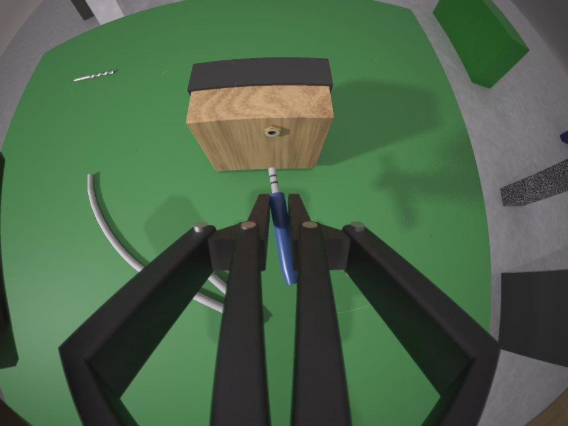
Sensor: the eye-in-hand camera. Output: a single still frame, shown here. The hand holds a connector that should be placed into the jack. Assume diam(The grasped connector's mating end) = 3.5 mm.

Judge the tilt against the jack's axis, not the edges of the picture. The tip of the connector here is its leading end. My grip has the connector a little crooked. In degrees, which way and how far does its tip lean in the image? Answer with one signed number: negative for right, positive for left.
8°

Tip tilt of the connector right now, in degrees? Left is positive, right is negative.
+8°

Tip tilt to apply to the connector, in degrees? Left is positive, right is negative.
-8°

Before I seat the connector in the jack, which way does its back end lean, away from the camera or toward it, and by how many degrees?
Toward the camera, by 4 degrees.

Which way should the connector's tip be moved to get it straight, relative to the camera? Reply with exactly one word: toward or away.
toward

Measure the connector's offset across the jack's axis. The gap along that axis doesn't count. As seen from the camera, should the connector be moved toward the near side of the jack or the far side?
near

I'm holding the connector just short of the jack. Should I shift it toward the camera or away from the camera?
I should shift it toward the camera.
